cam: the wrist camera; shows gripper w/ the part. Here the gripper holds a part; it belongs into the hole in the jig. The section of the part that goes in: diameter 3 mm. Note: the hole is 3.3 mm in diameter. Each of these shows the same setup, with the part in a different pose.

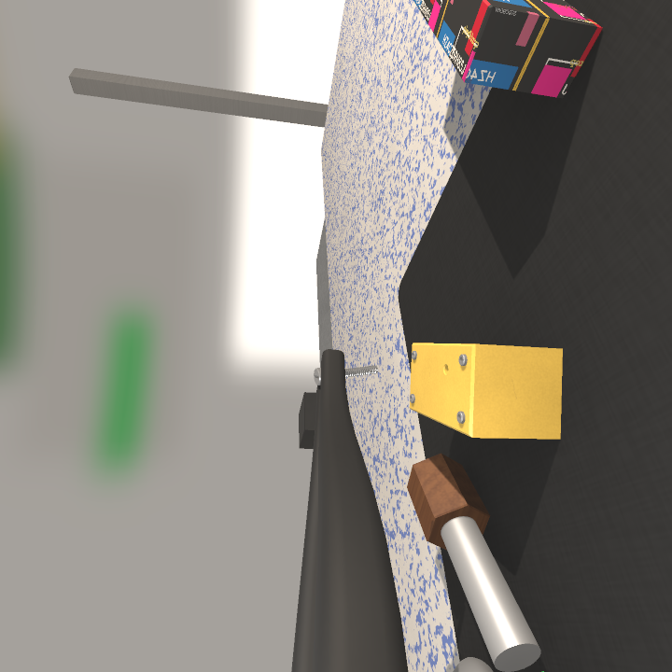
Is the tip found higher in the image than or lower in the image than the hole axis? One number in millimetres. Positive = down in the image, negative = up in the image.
+1.0
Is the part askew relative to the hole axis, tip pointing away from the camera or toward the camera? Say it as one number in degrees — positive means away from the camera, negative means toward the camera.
+13
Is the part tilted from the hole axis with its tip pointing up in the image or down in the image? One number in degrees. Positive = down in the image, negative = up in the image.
-8
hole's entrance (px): (445, 369)
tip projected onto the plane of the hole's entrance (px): (451, 372)
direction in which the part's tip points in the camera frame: [0.92, -0.07, 0.38]

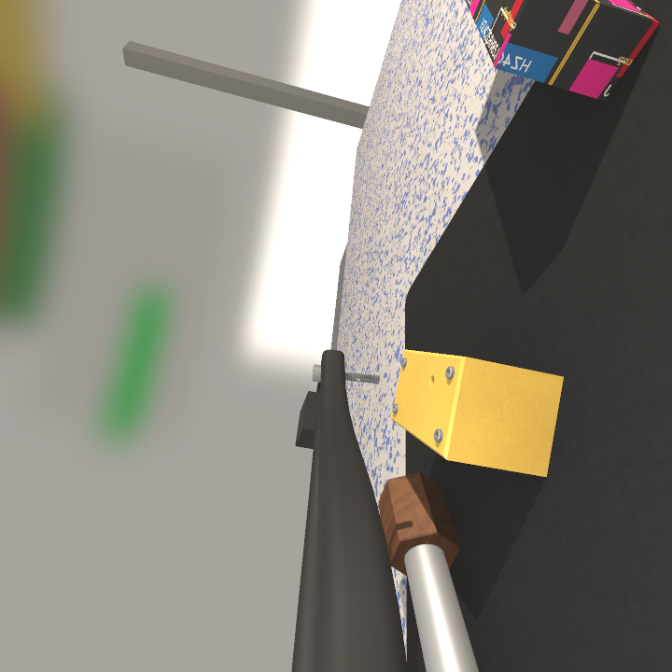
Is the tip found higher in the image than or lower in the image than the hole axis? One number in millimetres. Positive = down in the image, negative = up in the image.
+2.8
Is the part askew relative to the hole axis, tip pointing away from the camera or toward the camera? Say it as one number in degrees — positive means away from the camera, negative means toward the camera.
-3
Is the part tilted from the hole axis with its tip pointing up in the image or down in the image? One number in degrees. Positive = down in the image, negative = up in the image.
-5
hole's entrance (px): (431, 381)
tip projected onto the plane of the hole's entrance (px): (428, 389)
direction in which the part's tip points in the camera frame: [0.99, 0.11, 0.07]

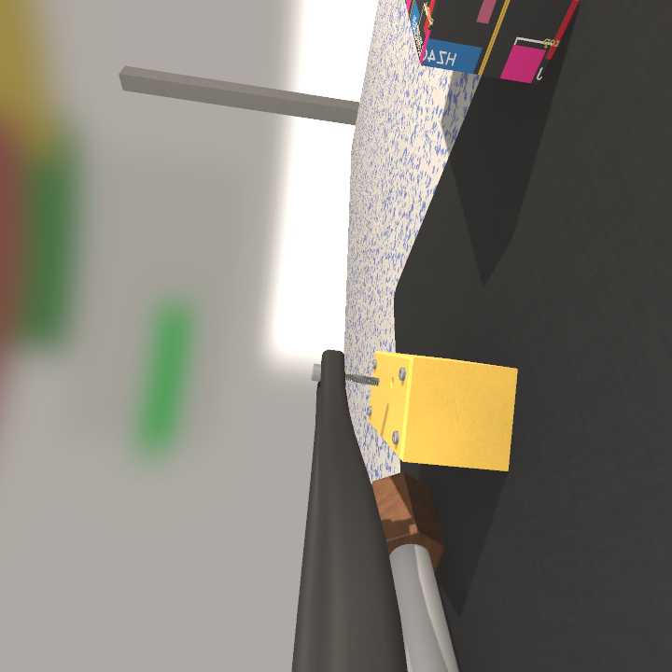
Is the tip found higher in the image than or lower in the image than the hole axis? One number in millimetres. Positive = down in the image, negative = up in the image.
+0.2
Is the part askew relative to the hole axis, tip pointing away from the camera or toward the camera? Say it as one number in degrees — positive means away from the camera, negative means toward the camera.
-3
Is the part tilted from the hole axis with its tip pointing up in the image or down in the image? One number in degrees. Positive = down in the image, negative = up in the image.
+3
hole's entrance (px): (392, 382)
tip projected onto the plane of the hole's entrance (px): (392, 383)
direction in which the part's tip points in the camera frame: [0.99, 0.15, 0.01]

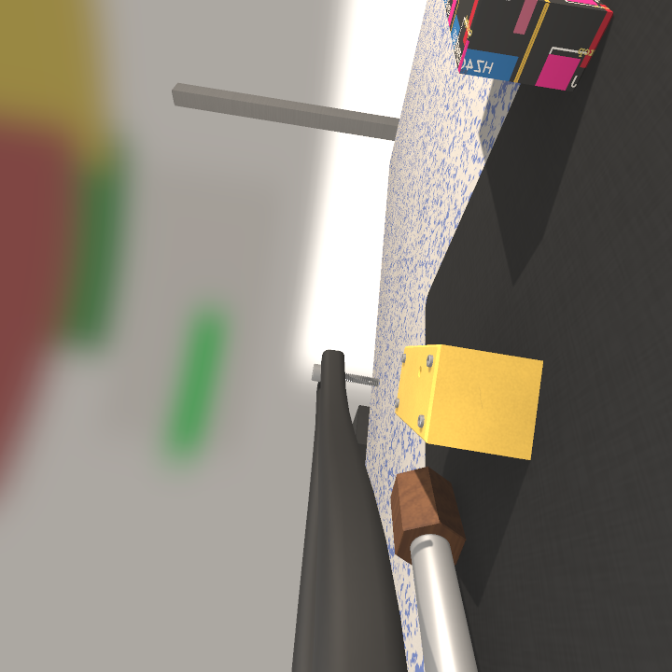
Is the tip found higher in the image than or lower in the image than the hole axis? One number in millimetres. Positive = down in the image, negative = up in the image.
+5.9
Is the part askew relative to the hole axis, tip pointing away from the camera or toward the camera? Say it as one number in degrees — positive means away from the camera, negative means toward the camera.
+3
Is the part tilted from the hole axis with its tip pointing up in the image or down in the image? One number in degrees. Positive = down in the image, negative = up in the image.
0
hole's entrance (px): (419, 371)
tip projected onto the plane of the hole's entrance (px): (421, 389)
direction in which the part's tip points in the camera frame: [0.99, 0.16, 0.04]

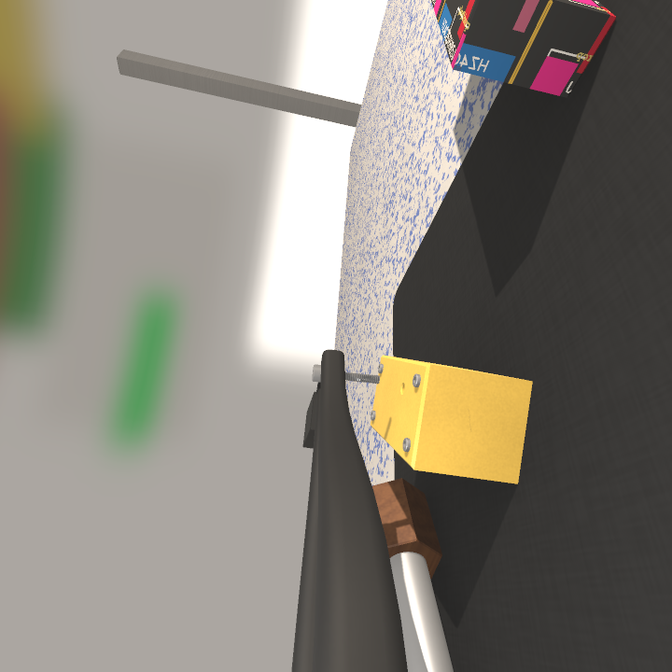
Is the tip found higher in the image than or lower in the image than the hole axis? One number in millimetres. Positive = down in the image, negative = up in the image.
-1.7
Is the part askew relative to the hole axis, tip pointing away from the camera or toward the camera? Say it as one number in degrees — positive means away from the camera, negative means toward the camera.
-2
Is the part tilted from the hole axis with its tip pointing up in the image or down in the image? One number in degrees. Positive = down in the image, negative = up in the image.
-3
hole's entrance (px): (402, 388)
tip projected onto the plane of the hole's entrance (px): (401, 383)
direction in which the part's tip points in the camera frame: [0.99, 0.11, 0.07]

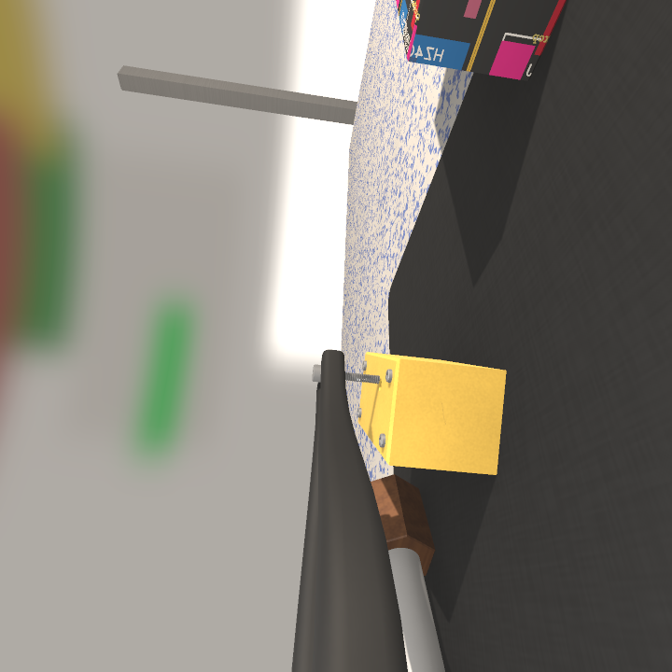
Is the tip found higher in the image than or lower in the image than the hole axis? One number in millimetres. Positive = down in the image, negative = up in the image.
-1.5
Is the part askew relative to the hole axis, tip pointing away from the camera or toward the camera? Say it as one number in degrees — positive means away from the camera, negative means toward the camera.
0
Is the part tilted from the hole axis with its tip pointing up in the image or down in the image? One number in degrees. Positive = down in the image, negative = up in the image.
0
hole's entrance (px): (380, 384)
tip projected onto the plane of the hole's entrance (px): (379, 379)
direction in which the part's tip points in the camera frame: [0.99, 0.11, 0.07]

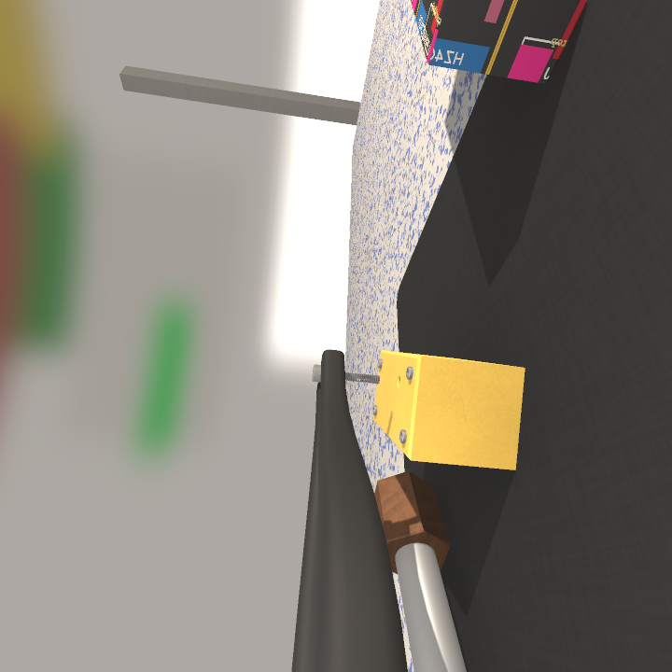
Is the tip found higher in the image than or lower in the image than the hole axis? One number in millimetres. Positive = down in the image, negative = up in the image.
0.0
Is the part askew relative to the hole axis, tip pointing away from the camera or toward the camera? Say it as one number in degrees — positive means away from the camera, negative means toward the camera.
0
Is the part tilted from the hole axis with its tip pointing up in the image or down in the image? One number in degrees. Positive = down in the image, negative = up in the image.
0
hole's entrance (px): (398, 381)
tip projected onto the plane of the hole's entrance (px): (398, 381)
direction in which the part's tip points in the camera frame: [0.99, 0.11, 0.07]

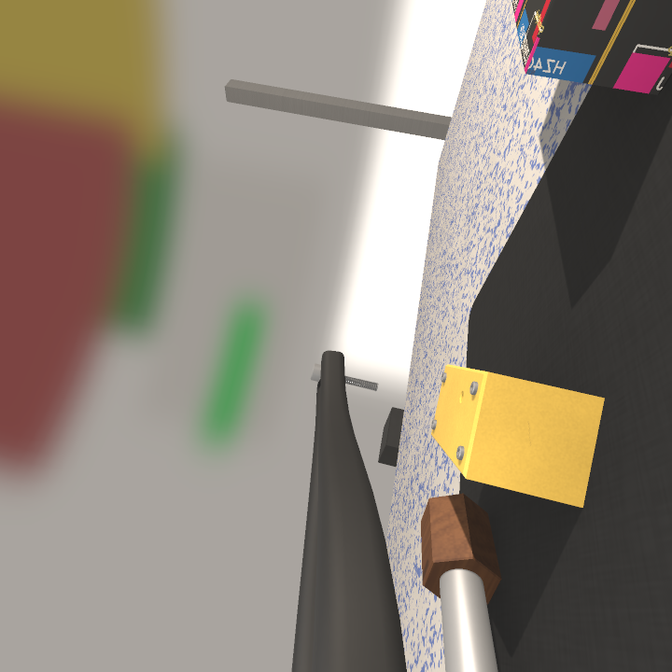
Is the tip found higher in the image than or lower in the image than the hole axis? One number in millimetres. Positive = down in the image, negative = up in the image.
+3.1
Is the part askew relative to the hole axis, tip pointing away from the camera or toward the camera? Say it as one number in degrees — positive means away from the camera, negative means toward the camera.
+6
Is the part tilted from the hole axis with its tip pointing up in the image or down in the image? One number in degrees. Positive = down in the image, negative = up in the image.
0
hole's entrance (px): (461, 397)
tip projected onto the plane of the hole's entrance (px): (458, 406)
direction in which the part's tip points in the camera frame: [0.97, 0.24, 0.01]
